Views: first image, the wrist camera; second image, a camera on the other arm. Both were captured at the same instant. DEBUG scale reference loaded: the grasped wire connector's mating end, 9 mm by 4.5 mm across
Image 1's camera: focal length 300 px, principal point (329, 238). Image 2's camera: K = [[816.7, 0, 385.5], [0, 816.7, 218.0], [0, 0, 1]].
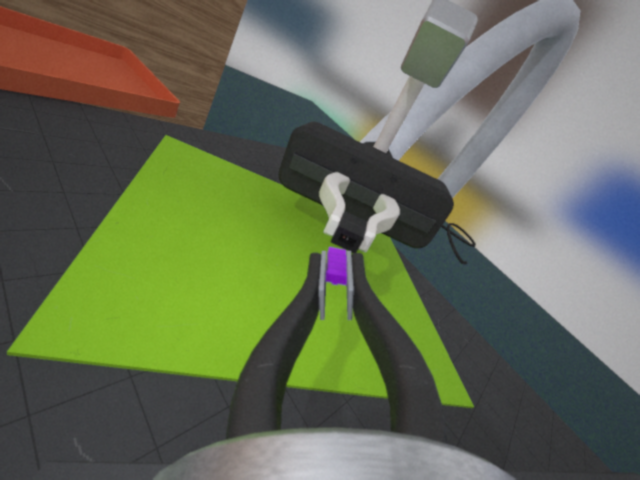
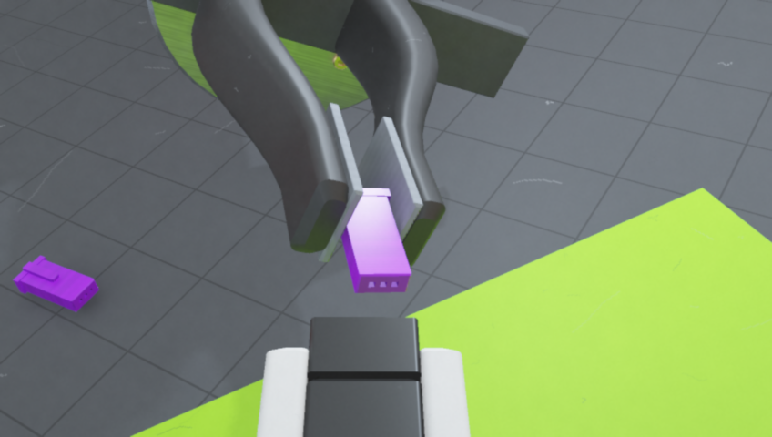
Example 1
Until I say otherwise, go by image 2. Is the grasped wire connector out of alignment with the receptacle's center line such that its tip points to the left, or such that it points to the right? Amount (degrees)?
Right, 11°
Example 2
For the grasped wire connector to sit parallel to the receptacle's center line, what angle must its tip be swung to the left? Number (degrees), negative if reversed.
11
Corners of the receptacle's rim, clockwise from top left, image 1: (341, 233), (356, 240), (352, 247), (337, 240)
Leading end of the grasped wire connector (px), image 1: (336, 251)
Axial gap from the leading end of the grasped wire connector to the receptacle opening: 13.5 mm
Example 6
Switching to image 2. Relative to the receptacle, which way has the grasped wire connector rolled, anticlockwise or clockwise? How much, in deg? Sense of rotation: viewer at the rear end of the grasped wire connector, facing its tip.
Anticlockwise, 10°
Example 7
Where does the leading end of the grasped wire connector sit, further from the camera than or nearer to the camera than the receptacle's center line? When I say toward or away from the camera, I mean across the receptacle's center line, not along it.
Further
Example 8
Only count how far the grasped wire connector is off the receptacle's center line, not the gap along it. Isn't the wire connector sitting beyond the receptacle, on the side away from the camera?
Yes
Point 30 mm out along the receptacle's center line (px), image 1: (337, 269)
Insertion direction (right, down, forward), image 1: [0.19, -0.44, 0.88]
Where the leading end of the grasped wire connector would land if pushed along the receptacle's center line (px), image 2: (384, 348)
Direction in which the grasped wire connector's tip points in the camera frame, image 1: [0.02, -0.52, 0.85]
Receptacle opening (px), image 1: (347, 240)
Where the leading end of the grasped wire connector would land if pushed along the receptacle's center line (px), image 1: (340, 239)
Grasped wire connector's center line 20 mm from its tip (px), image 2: (361, 207)
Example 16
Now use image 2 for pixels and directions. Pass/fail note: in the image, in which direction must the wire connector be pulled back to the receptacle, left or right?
Left
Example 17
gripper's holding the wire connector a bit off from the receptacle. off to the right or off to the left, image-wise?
to the right
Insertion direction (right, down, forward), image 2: [0.02, 0.67, -0.74]
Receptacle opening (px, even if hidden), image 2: (364, 341)
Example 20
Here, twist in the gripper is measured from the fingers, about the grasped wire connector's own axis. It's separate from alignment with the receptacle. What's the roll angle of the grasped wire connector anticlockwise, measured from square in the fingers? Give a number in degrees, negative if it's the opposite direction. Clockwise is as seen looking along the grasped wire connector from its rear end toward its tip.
-13
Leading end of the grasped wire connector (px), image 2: (383, 284)
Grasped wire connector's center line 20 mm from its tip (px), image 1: (336, 275)
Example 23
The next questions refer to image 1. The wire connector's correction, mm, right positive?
3.4 mm
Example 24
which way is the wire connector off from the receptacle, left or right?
left
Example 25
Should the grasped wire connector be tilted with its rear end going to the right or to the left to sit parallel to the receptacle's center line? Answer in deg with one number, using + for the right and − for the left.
-11
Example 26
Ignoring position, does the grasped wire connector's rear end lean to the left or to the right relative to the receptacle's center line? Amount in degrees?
Right, 11°
